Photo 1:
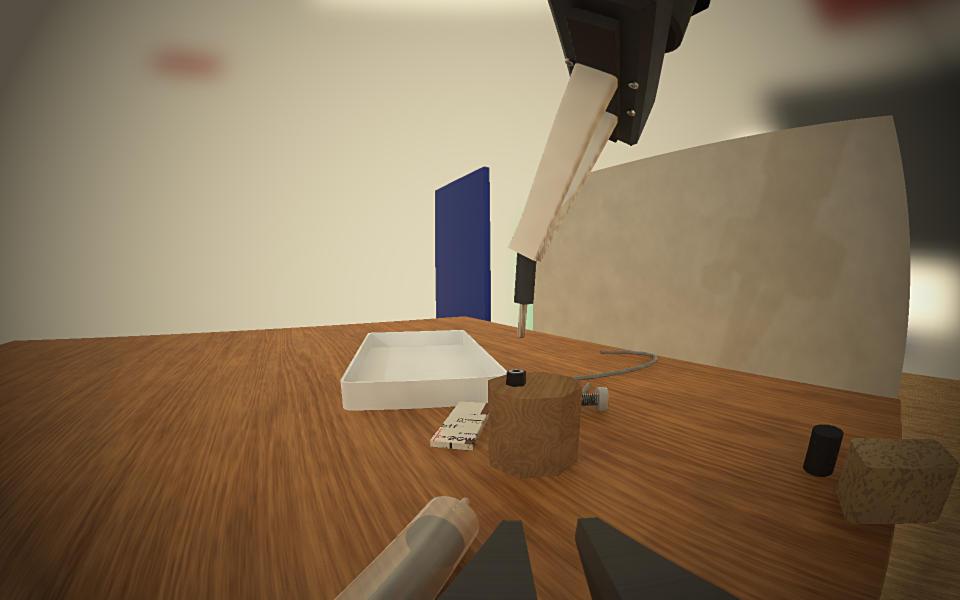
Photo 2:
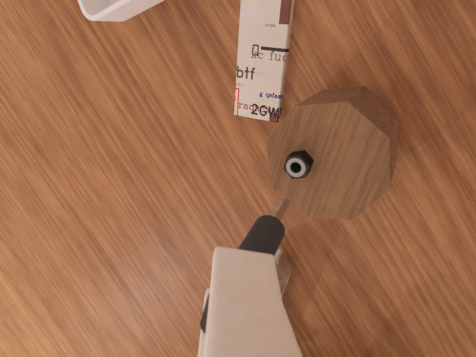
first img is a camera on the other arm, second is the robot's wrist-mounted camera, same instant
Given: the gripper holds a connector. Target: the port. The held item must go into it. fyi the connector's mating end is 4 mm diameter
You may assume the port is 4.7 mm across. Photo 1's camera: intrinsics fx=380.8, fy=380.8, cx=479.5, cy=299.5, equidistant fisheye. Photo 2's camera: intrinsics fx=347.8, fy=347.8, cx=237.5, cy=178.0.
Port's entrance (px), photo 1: x=516, y=371
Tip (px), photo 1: x=520, y=337
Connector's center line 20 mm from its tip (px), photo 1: x=523, y=298
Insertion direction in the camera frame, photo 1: [0.01, 1.00, 0.07]
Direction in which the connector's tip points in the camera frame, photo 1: [-0.06, 0.99, 0.13]
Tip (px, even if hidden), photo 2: x=284, y=202
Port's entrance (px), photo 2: x=295, y=167
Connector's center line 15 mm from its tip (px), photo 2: x=272, y=223
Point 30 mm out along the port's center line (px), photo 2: x=267, y=197
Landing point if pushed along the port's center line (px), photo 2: x=300, y=182
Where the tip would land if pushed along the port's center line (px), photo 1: x=520, y=374

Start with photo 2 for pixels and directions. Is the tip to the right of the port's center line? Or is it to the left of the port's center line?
Right

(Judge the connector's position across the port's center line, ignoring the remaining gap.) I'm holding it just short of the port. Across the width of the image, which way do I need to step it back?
To the left.

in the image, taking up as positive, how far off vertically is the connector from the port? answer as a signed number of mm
-5.9 mm

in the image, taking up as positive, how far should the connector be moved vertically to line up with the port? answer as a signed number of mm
+5.9 mm

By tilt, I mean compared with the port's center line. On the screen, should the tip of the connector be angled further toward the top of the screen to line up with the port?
No

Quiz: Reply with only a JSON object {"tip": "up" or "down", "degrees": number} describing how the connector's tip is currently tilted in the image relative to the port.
{"tip": "up", "degrees": 3}

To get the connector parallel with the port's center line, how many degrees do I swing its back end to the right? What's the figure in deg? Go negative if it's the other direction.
-4

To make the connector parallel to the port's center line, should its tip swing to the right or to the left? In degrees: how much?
4° right
